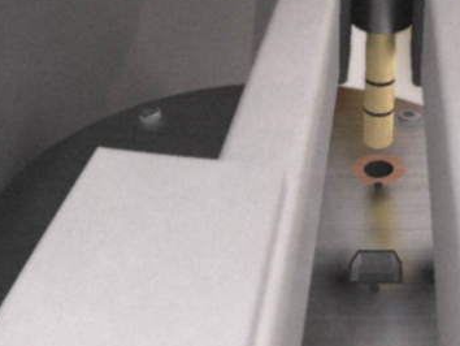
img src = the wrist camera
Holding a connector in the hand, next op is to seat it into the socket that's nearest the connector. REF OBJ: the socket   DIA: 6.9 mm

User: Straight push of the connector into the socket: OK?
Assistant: No. Swing the connector's back end 3° to the left, pivoting on its leading end. Then slide it straight in.
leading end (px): (377, 143)
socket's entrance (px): (378, 169)
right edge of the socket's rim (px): (393, 168)
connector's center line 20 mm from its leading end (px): (380, 64)
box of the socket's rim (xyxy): [363, 160, 393, 178]
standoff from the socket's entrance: 7 mm
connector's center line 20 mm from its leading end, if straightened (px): (374, 65)
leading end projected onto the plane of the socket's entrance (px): (378, 168)
